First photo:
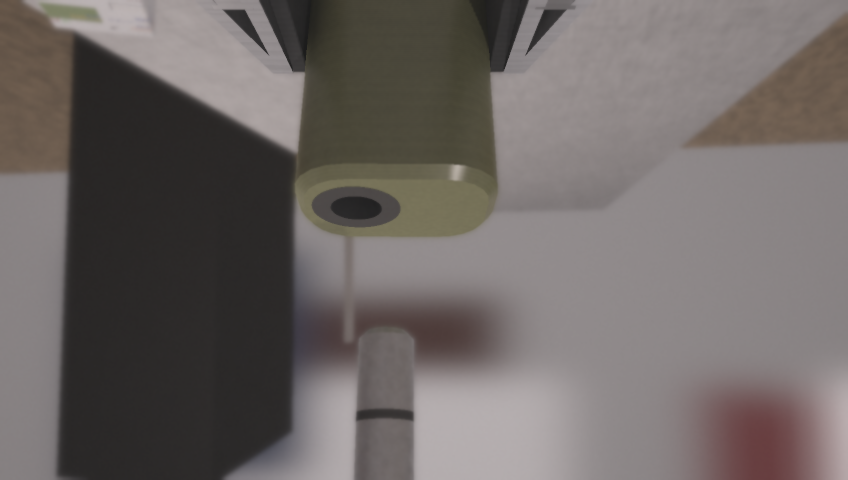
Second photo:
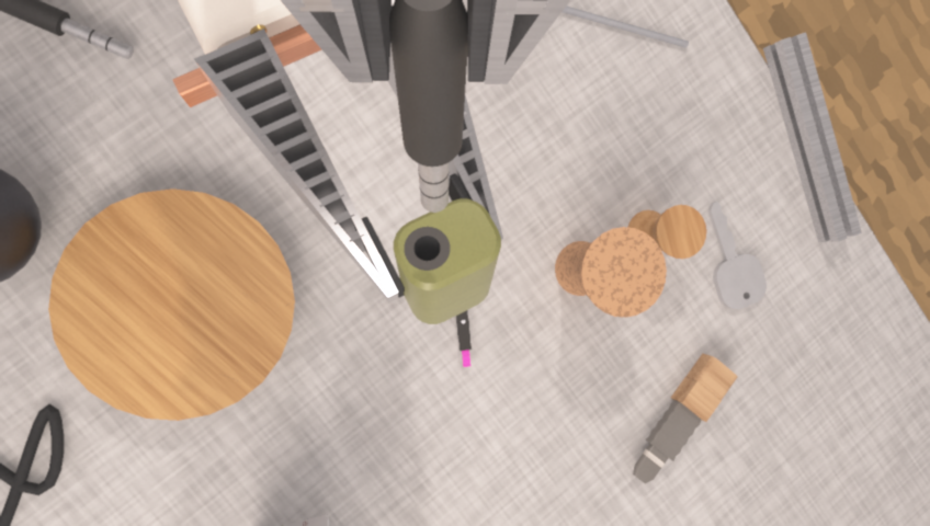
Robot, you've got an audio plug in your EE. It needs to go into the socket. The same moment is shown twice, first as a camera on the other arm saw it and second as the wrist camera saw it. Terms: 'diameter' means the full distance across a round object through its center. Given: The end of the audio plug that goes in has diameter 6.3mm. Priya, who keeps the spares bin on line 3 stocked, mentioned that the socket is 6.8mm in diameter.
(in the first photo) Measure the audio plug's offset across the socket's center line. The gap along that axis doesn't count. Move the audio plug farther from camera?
Yes

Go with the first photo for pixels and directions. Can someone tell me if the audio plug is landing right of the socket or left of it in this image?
It's landing right of it.

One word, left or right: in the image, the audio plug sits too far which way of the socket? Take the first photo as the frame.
right

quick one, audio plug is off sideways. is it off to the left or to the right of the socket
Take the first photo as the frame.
to the right
